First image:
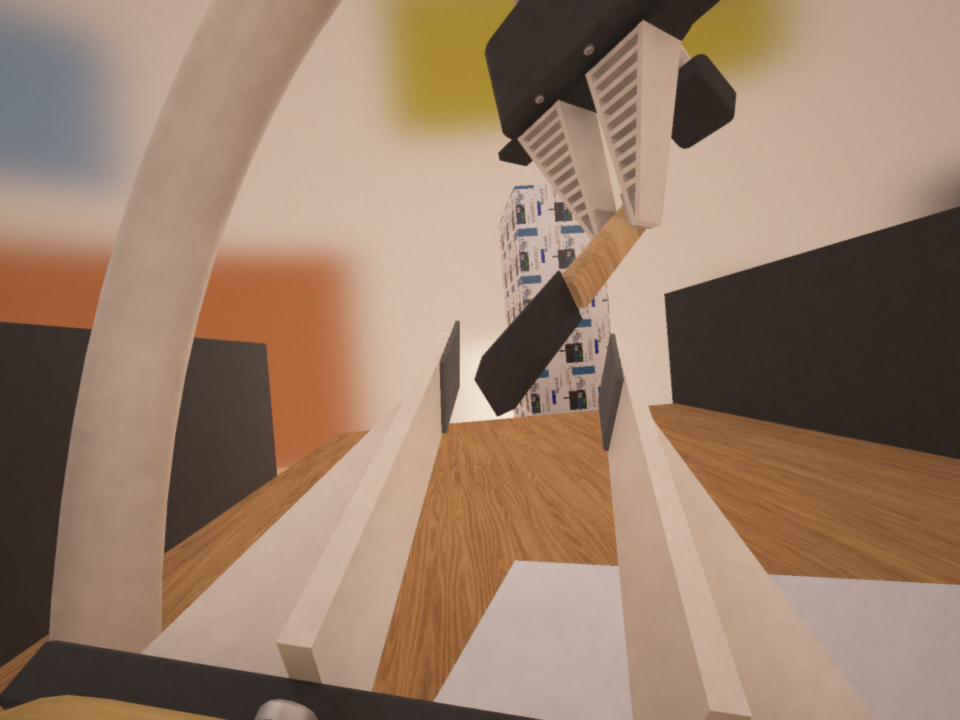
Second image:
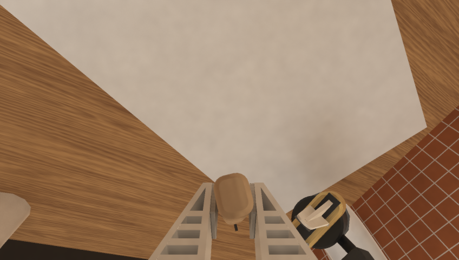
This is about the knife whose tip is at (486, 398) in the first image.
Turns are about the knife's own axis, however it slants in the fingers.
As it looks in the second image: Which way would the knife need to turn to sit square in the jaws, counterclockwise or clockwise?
clockwise
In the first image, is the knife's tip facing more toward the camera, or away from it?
toward
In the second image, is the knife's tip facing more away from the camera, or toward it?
away
